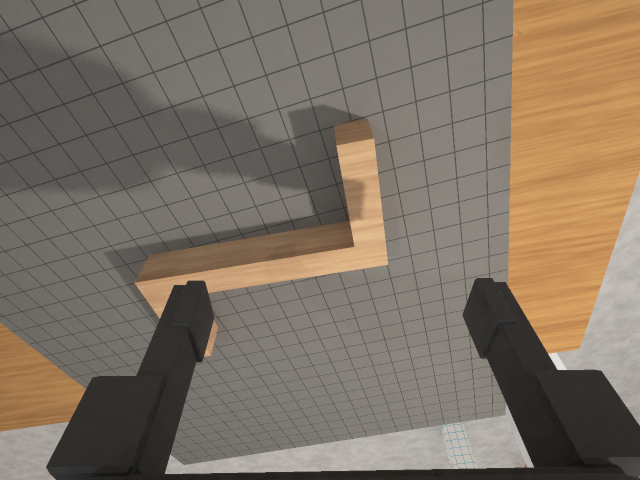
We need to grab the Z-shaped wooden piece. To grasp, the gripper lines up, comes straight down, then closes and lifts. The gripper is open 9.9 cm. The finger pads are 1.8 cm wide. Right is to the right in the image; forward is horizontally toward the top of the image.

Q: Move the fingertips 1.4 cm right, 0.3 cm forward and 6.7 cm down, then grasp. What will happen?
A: It's held firmly, and lifts cleanly.
